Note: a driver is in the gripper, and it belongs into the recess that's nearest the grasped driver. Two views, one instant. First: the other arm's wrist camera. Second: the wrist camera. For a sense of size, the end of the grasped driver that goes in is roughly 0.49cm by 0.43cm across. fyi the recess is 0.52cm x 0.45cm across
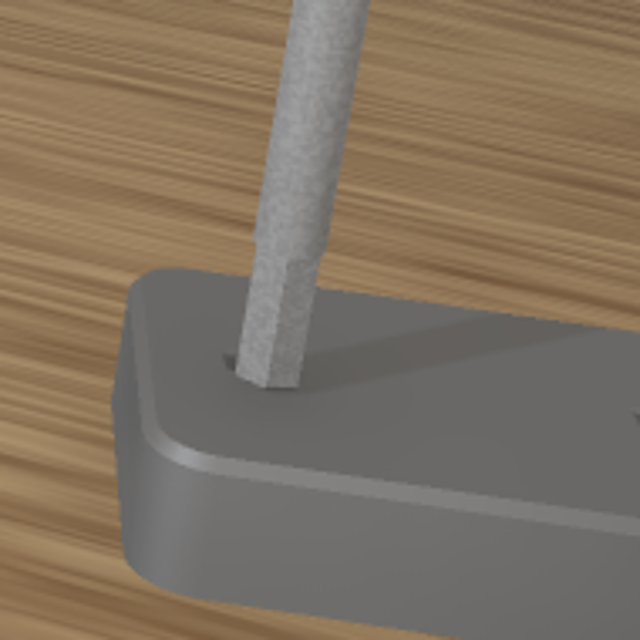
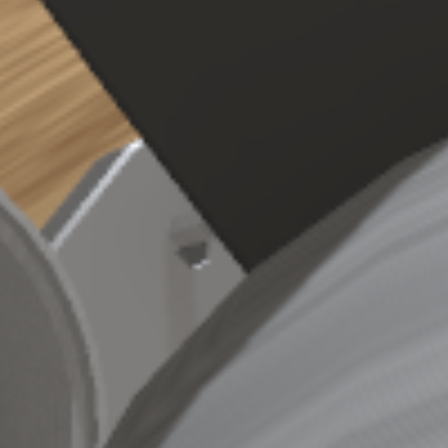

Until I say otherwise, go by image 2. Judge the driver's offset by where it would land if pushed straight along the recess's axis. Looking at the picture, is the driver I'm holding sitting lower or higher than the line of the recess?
higher

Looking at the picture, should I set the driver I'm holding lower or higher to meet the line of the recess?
lower

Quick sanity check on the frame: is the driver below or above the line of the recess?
Above

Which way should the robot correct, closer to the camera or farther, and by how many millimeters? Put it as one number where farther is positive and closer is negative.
+1.6 mm
